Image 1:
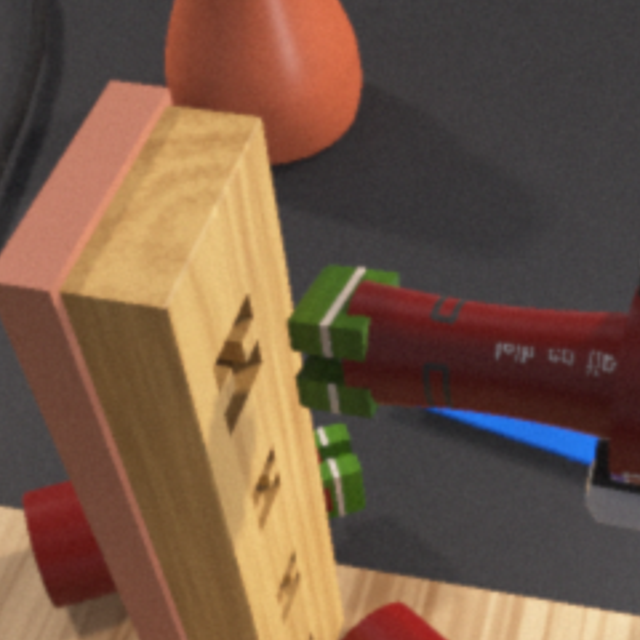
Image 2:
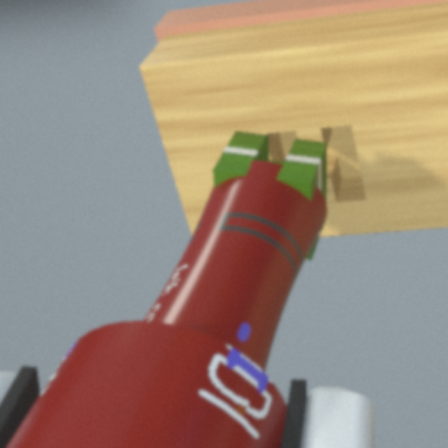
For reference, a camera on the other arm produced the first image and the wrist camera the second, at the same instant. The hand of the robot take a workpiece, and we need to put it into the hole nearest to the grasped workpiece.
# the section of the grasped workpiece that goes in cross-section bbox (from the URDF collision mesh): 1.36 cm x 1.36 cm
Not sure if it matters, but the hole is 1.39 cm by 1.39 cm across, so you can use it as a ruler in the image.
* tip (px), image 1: [311, 335]
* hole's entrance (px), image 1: [239, 365]
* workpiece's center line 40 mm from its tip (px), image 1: [613, 377]
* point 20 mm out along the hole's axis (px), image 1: [384, 389]
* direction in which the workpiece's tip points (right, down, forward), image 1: [-0.94, -0.17, 0.29]
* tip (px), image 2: [283, 172]
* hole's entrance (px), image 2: [316, 167]
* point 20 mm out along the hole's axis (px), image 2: [293, 242]
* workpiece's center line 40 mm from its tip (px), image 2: [183, 389]
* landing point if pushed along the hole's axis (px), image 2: [294, 142]
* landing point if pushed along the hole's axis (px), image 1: [247, 325]

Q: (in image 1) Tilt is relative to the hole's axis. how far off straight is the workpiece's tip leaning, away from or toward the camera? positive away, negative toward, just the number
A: +6°

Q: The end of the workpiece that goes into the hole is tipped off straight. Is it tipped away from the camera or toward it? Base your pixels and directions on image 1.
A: away

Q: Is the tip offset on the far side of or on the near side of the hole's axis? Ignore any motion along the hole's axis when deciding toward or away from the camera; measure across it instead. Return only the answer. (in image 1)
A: far side

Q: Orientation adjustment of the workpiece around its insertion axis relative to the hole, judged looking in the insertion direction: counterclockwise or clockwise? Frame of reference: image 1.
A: counterclockwise

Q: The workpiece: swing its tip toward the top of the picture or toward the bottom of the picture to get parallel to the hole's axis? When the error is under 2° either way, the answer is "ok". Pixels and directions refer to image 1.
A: ok
